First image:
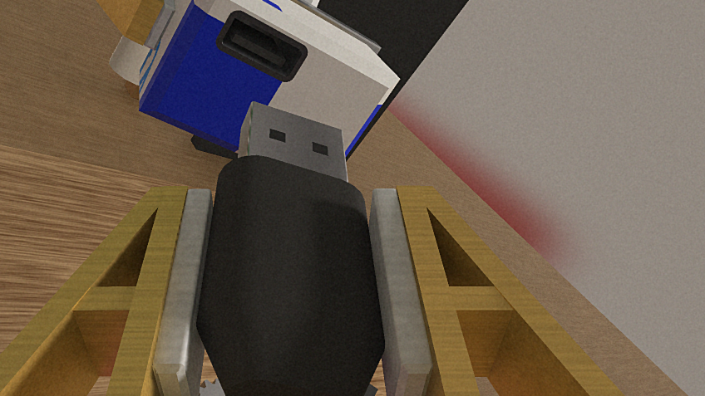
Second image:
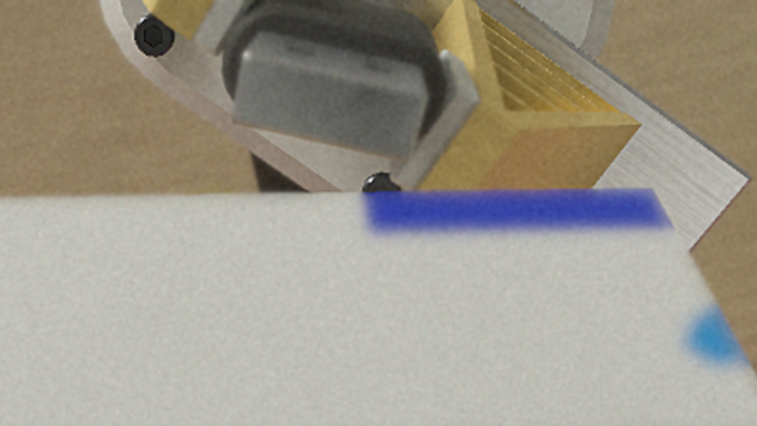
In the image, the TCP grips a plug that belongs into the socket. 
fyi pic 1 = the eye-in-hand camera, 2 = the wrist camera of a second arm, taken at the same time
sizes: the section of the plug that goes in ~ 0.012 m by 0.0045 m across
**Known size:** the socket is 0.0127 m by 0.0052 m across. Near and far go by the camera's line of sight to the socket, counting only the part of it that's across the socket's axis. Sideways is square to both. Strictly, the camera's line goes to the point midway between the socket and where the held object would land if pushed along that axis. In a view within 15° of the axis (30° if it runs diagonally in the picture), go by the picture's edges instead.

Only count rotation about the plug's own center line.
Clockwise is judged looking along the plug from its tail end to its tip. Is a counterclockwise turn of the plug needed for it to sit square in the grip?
yes
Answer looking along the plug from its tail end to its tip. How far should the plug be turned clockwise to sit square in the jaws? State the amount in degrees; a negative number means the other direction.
-21.4
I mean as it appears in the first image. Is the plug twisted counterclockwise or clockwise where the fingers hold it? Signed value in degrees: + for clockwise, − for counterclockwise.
21.4
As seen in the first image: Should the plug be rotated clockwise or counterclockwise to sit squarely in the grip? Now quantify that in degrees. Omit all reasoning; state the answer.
counterclockwise, 21.4°
